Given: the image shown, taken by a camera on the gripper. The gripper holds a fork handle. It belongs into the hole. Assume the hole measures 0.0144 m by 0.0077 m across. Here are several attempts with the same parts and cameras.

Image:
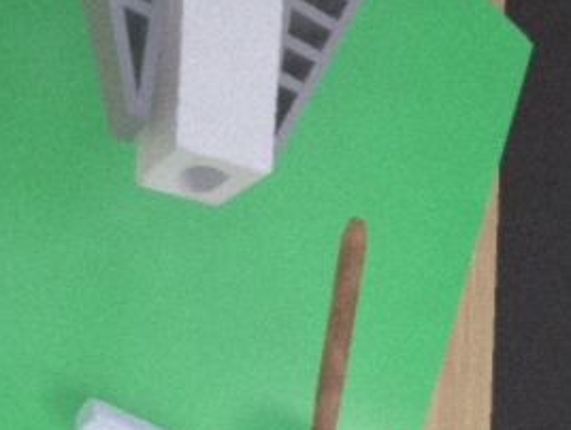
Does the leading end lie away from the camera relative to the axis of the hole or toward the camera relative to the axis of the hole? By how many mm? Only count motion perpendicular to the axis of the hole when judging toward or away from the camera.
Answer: Away, 14.6 mm
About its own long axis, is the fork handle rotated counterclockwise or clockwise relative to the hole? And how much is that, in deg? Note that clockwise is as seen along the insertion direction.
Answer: Counterclockwise, 30 degrees

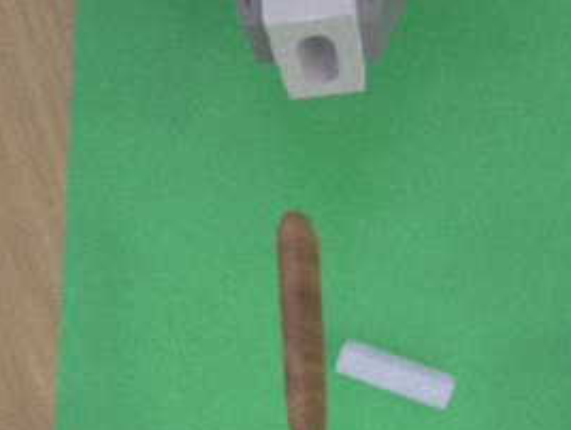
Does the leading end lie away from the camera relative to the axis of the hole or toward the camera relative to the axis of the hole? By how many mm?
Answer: Away, 1.9 mm
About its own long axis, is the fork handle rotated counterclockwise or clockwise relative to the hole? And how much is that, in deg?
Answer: Counterclockwise, 19 degrees

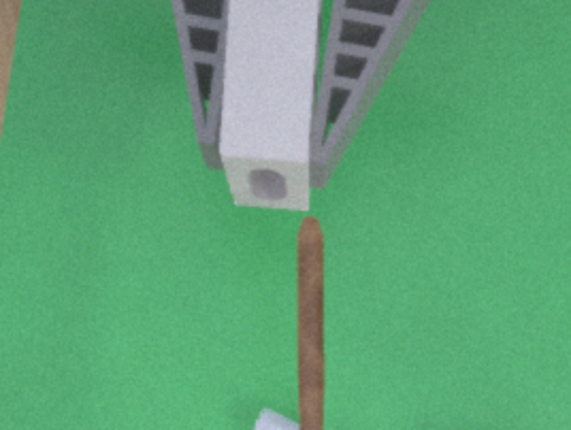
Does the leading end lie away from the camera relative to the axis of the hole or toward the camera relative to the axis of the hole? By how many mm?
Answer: Away, 0.3 mm
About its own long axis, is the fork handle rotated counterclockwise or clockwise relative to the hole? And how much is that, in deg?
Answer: 0 degrees

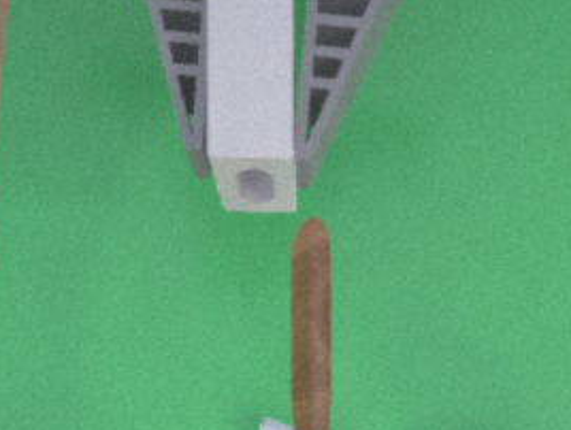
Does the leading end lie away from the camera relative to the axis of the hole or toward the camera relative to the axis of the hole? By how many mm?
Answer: Toward, 2.8 mm
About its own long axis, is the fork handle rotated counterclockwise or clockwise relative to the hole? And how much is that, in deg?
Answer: Clockwise, 27 degrees
